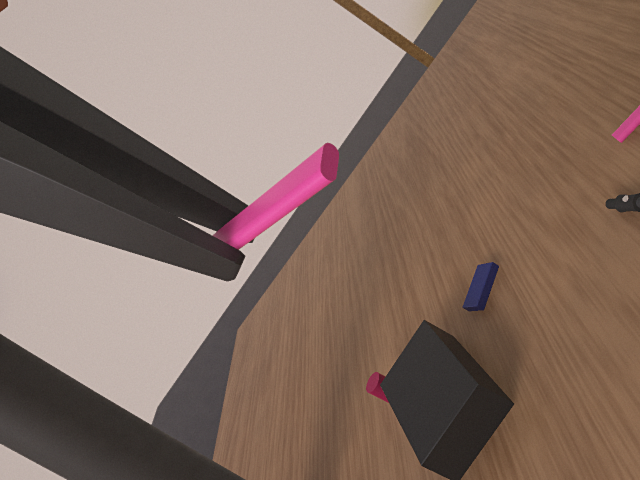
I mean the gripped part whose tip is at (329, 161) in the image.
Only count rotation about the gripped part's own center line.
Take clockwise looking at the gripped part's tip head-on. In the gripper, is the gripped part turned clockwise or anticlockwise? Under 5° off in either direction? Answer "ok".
anticlockwise
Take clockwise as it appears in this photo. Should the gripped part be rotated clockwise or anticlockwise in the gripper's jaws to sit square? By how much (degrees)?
clockwise, 12°
